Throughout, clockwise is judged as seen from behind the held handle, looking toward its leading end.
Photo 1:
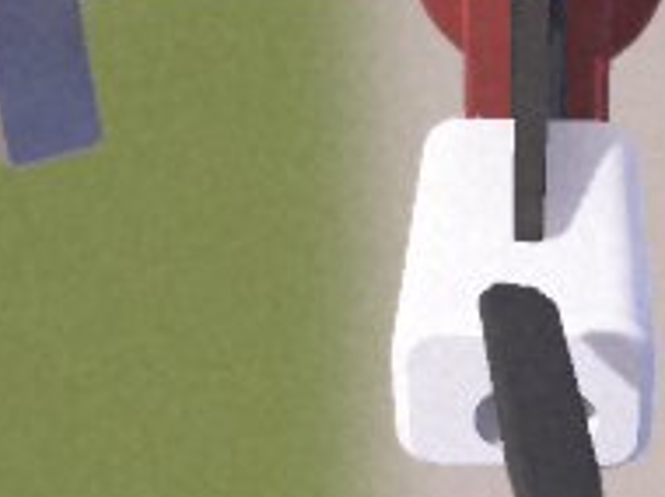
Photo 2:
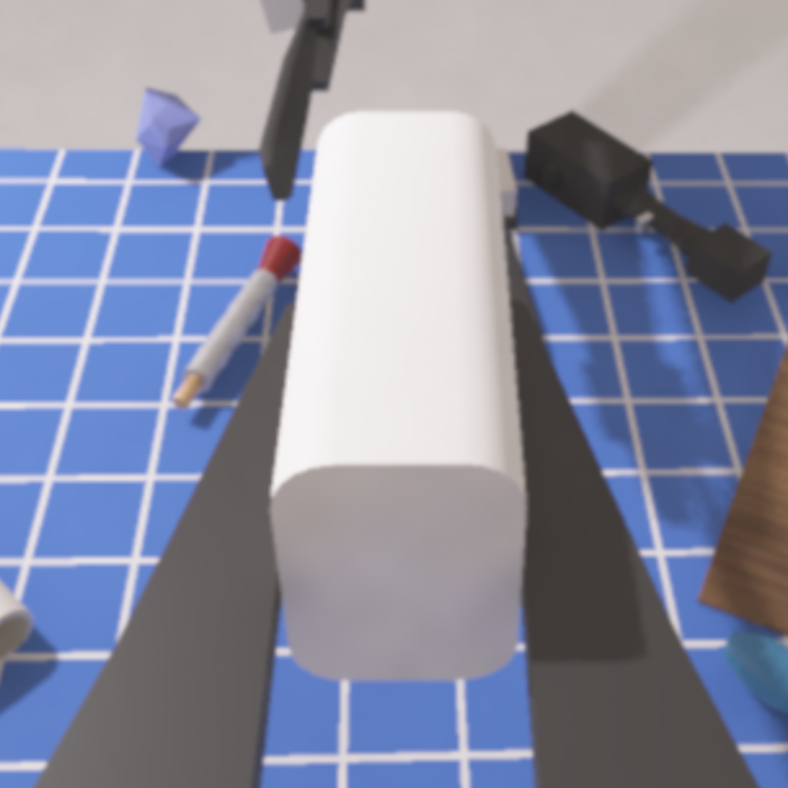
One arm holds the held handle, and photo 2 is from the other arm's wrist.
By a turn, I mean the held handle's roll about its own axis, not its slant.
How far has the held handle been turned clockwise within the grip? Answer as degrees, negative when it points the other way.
15
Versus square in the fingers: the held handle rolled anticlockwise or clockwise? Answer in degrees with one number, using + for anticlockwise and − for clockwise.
-15
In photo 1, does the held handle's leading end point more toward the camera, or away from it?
Away
